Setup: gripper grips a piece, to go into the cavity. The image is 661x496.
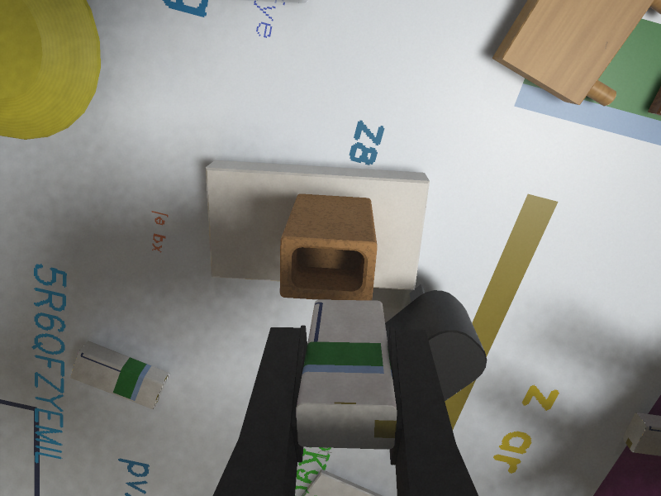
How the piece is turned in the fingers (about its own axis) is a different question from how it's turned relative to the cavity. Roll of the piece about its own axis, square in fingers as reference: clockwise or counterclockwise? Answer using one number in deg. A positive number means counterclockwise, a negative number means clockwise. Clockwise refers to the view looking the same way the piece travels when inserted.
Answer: 0

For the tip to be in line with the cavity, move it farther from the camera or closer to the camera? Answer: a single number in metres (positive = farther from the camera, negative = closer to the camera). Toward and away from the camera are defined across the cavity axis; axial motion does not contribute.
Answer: -0.0032

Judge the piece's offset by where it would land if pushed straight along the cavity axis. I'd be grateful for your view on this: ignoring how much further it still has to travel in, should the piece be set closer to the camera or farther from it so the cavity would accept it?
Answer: closer

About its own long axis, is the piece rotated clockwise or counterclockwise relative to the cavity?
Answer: Counterclockwise

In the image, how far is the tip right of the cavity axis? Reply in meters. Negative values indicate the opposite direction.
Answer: 0.0063

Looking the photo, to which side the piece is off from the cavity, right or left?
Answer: Right

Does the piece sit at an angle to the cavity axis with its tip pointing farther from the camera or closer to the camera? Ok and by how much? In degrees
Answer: Farther, 3°

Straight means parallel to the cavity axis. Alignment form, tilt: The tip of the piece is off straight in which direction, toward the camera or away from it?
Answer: The tip is off straight by 3° away from the camera.

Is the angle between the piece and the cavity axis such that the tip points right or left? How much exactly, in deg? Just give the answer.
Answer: 0°

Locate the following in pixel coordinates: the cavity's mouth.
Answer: [327, 271]

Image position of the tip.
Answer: [348, 316]

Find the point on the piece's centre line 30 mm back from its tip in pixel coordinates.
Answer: [346, 390]

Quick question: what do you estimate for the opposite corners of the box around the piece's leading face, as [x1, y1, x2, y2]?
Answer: [314, 299, 382, 333]

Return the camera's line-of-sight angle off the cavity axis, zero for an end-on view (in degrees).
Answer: 26°

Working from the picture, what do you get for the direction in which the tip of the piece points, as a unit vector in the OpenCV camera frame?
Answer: [0.05, -0.33, 0.94]

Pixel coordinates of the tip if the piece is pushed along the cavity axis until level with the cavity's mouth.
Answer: [348, 282]

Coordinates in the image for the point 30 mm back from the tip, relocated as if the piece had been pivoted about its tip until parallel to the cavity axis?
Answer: [347, 398]
